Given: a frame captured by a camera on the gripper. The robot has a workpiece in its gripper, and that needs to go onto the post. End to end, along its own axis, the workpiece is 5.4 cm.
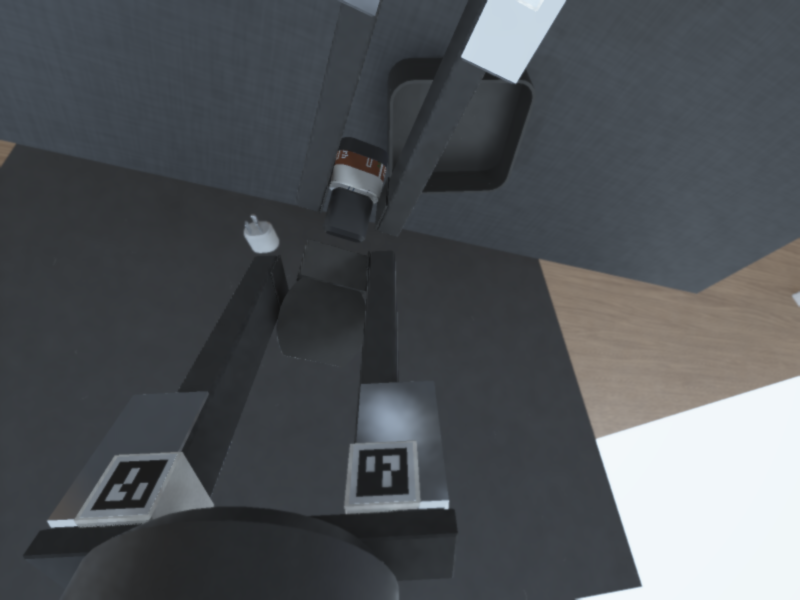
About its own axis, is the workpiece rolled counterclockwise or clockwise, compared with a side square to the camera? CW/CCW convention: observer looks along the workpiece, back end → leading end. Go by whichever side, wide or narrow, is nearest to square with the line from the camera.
Clockwise
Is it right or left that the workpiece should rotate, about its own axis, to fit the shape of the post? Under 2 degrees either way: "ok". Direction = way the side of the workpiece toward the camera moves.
ok
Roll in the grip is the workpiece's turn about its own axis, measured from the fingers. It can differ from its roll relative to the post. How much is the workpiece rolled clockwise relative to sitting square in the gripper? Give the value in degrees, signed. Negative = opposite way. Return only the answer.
19.4
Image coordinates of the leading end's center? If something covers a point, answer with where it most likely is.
[338, 253]
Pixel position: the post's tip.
[343, 237]
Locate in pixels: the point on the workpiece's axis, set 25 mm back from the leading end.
[326, 301]
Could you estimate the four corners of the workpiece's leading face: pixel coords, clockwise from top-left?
[307, 238], [374, 257], [364, 266], [304, 249]
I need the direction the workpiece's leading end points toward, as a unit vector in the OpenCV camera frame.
[0.19, -0.96, 0.20]
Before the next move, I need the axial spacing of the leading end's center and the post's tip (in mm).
8.8
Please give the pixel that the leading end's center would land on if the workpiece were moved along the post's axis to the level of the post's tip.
[342, 236]
